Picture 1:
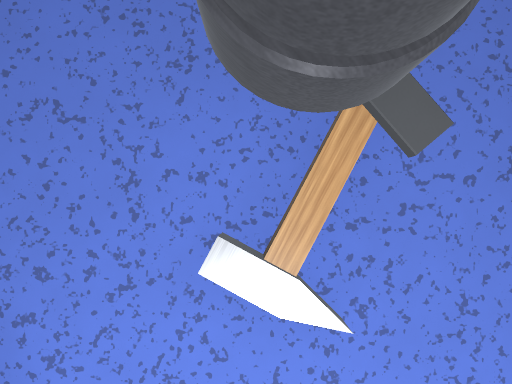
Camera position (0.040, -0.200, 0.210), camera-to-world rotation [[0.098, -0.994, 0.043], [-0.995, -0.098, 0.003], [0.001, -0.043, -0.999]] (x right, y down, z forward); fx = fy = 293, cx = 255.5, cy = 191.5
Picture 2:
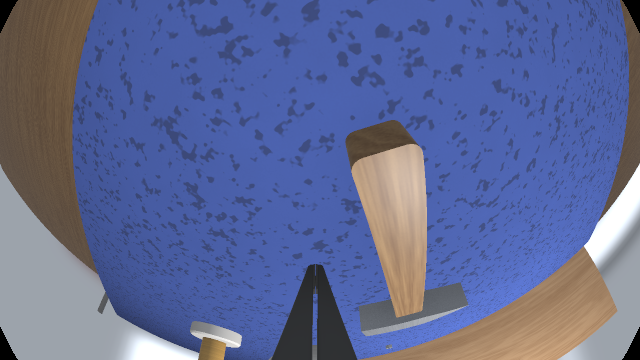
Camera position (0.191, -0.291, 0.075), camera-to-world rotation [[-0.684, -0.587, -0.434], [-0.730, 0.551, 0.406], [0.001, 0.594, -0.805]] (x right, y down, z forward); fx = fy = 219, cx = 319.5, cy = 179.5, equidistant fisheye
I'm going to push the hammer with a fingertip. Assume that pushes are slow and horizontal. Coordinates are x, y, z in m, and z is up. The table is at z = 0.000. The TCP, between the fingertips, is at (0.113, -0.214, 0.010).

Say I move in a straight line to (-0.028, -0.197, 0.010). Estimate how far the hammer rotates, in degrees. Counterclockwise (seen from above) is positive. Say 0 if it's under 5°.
34

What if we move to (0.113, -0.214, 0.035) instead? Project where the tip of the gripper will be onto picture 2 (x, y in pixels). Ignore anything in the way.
(315, 308)

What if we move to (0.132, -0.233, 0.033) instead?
(315, 281)
